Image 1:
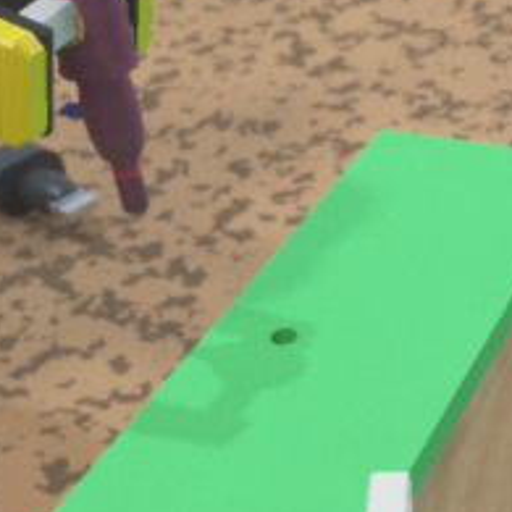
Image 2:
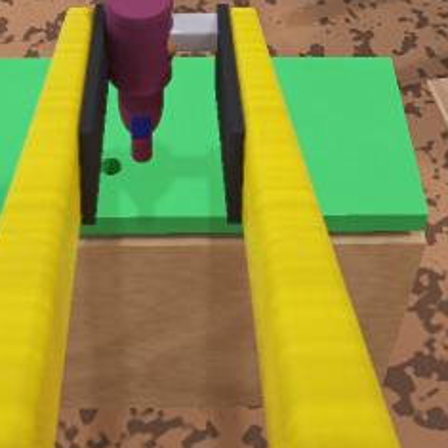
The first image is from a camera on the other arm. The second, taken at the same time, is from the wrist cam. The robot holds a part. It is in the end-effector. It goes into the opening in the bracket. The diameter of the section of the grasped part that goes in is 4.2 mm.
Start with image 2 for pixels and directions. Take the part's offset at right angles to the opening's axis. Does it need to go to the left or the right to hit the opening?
left

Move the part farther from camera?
Yes
